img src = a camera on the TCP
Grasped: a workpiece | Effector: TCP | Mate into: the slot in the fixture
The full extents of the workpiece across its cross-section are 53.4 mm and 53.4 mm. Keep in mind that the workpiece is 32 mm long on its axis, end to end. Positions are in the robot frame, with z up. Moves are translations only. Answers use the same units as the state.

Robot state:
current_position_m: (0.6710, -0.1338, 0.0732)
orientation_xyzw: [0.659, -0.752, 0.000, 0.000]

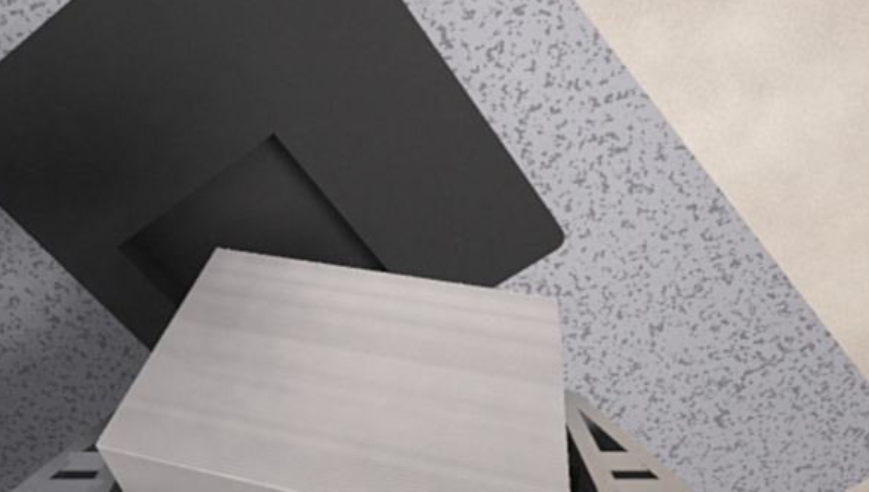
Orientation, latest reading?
[0.659, -0.752, 0.000, 0.000]
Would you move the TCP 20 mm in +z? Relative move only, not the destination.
(0.0000, 0.0000, 0.0200)
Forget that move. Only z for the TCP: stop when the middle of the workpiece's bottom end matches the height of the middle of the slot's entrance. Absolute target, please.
(0.6710, -0.1338, 0.0219)
